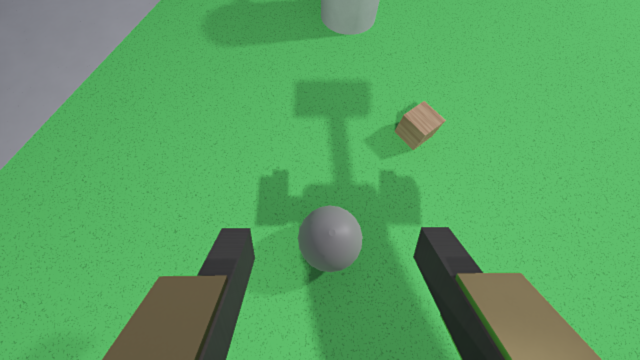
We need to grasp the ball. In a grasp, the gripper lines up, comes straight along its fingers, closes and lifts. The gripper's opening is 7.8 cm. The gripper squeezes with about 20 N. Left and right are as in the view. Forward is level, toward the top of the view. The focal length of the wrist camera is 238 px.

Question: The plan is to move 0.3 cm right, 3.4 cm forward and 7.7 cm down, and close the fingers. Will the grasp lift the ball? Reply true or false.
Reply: true

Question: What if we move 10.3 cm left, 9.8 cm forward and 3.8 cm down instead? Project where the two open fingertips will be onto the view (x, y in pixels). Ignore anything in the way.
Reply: [142, 116] and [245, 117]

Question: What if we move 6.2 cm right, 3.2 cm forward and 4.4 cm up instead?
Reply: [408, 137] and [620, 137]

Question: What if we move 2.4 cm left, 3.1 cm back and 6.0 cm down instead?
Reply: [233, 302] and [351, 301]

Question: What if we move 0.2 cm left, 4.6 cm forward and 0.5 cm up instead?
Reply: [255, 152] and [402, 152]

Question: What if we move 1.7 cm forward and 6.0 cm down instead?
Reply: [275, 229] and [380, 228]

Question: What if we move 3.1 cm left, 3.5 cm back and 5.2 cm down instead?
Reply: [217, 310] and [343, 309]

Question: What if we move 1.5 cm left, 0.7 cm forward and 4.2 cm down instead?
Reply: [246, 238] and [365, 238]

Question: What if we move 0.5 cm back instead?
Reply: [252, 252] and [417, 251]
